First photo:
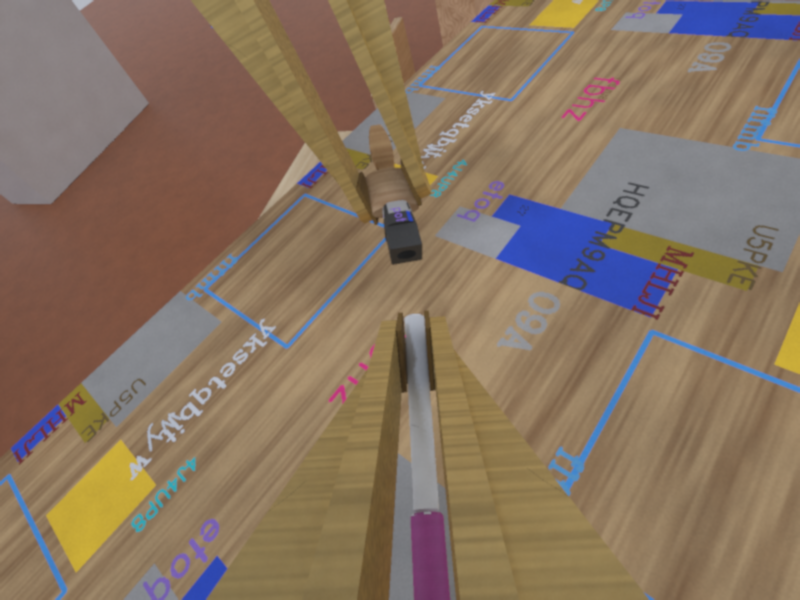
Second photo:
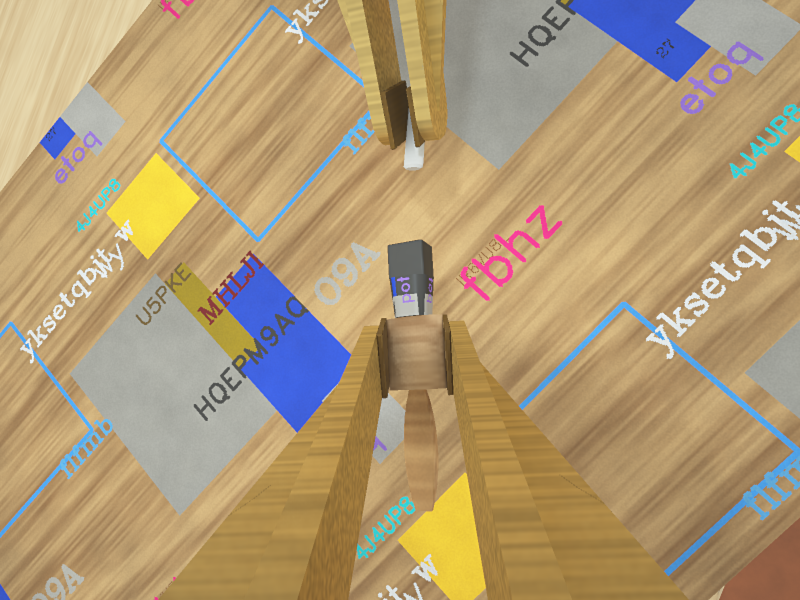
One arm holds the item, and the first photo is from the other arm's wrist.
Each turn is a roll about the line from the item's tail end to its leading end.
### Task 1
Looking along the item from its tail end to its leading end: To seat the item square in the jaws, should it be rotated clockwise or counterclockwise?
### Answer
clockwise
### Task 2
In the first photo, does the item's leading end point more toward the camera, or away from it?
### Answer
toward
